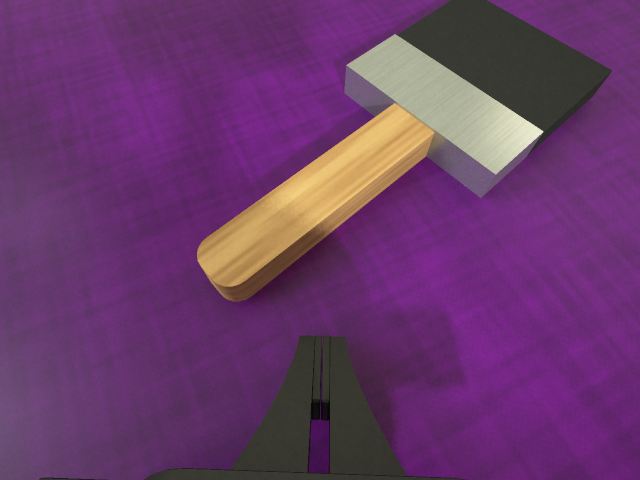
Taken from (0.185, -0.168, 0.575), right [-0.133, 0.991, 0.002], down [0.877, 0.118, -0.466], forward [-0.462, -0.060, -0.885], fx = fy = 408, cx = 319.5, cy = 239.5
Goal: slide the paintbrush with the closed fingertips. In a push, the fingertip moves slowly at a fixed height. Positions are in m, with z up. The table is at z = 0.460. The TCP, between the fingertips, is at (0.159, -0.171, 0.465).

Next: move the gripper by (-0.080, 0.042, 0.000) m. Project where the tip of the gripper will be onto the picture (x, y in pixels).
(471, 133)

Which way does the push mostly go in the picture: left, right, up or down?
up

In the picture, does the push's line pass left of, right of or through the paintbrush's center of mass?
Right of it

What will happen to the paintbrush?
It slides, and turns counterclockwise by about 10° (seen from above).

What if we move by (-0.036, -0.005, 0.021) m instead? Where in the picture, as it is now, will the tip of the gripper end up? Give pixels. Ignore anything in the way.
(321, 185)
